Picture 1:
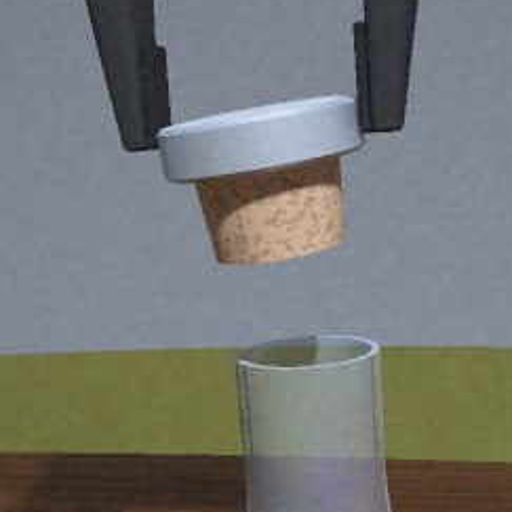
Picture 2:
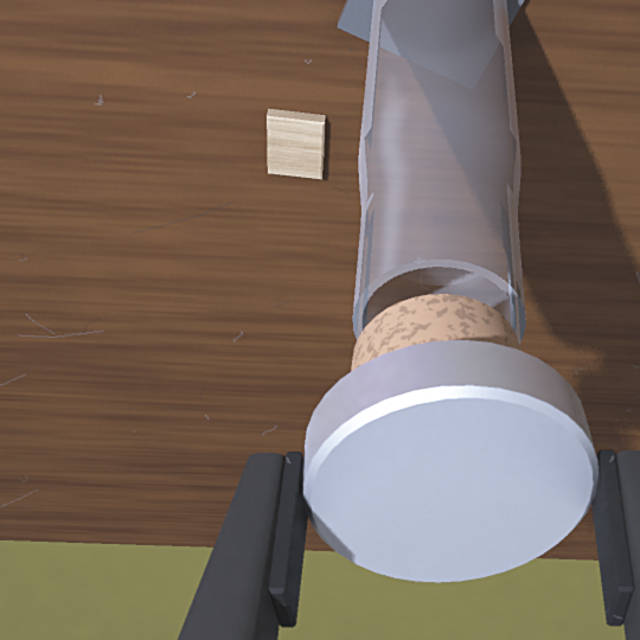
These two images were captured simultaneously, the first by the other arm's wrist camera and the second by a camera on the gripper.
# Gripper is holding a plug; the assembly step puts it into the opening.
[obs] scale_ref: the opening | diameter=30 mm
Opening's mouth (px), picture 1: [306, 351]
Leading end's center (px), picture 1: [281, 247]
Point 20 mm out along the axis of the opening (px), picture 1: [300, 265]
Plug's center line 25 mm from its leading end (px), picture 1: [259, 129]
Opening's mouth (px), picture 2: [439, 325]
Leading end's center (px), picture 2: [436, 361]
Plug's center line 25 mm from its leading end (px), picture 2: [450, 478]
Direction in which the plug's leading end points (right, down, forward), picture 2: [-0.08, -0.71, 0.70]
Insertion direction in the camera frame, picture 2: [0.00, -0.78, 0.63]
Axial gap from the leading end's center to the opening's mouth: 26.5 mm
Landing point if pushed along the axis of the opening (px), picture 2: [437, 252]
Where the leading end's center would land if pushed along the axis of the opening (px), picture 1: [290, 370]
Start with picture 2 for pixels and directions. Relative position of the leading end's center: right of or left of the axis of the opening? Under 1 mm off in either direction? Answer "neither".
neither
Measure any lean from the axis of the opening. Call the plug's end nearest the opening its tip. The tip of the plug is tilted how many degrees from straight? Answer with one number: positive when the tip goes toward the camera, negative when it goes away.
-5.7°
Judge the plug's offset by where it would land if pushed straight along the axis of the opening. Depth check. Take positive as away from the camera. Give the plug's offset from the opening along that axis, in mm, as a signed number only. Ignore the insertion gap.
-18.3
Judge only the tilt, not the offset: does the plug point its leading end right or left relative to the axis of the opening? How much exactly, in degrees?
Left, 4.7°
